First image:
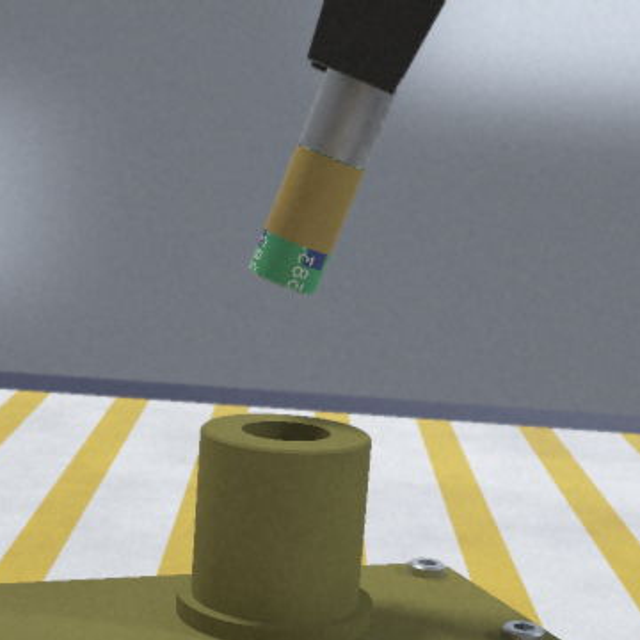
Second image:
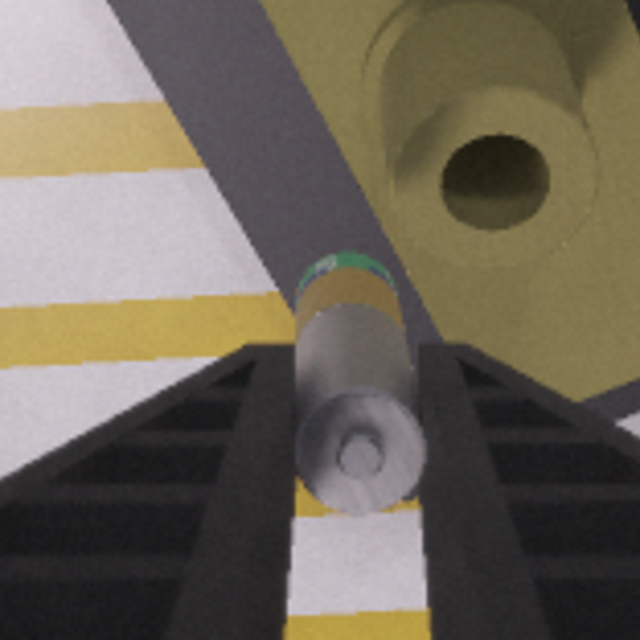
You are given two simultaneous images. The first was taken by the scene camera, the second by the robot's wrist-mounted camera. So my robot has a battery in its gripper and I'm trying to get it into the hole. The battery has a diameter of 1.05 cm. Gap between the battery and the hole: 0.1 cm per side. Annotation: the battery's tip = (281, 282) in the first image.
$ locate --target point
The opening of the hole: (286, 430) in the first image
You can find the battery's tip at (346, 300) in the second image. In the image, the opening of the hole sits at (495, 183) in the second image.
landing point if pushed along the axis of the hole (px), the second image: (341, 210)
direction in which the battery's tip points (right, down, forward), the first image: [-0.36, 0.91, 0.22]
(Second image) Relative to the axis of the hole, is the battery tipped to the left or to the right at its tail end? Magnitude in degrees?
right, 2 degrees
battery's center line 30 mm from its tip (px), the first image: (358, 88)
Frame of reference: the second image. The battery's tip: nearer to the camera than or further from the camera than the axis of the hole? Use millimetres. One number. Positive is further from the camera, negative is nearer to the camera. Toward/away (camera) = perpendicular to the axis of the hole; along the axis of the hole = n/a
+1
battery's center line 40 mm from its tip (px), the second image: (358, 435)
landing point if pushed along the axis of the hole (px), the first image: (272, 405)
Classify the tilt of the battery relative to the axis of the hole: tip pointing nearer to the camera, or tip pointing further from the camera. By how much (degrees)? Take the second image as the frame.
further, 18 degrees
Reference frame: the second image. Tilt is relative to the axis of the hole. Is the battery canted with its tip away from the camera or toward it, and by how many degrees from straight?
Tip away from the camera, 18°
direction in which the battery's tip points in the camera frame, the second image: [-0.02, -0.22, 0.97]
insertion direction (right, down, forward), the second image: [-0.04, -0.51, 0.86]
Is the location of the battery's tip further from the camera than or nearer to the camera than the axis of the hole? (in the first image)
further
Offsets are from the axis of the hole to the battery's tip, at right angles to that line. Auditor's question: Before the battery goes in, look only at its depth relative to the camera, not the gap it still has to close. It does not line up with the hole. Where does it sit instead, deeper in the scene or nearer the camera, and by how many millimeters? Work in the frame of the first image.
Deeper in the scene, 18 mm
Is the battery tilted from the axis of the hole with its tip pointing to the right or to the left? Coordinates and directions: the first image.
left
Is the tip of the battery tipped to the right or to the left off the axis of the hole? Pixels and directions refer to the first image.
left
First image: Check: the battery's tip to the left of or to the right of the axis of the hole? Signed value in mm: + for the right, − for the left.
-2
